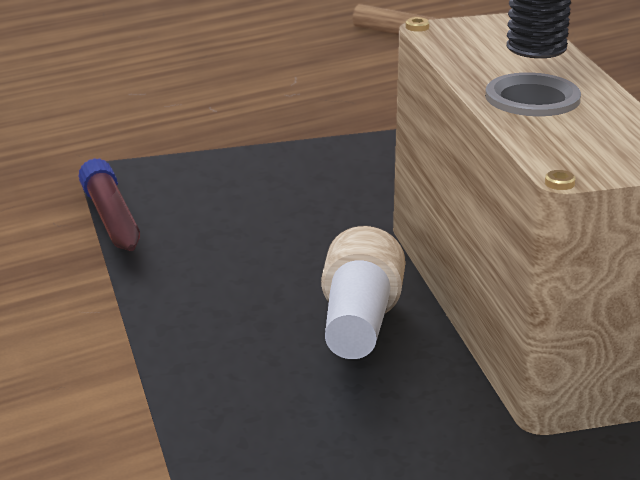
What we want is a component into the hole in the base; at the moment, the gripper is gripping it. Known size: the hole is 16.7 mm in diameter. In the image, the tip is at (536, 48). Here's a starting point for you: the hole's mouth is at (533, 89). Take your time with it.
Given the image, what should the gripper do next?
It's lined up and straight, so guide it straight in.
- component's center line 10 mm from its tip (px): (539, 10)
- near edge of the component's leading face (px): (535, 58)
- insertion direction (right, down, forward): [0.00, 0.88, 0.47]
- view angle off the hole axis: 67.9°
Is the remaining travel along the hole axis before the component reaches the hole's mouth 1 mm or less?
no
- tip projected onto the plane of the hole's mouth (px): (533, 89)
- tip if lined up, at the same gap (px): (536, 48)
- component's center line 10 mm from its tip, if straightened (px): (539, 10)
